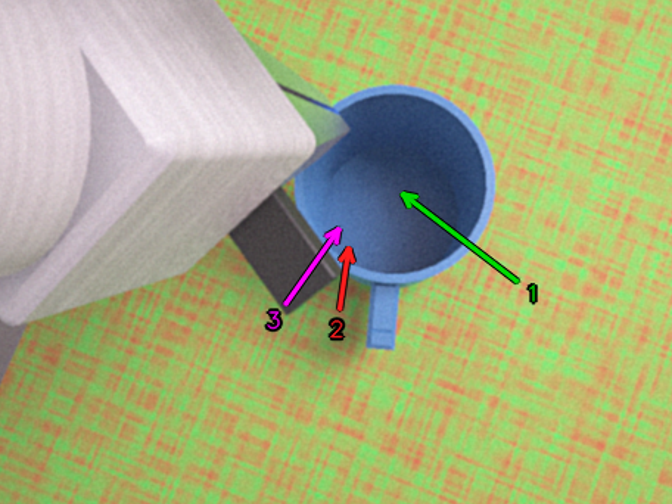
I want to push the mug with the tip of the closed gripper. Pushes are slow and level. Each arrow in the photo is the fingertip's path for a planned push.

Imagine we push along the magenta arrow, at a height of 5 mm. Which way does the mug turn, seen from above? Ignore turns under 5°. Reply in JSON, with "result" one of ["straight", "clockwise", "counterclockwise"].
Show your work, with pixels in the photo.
The push goes from (286, 303) to (338, 229).
In the photo, it goes mostly up.
The center of mass is at (390, 215). Projected to the push's height, it's at (389, 224).
The push's line passes left of the center of mass.
Pushing up, left of the center of mass, turns it clockwise.
Answer: {"result": "clockwise"}
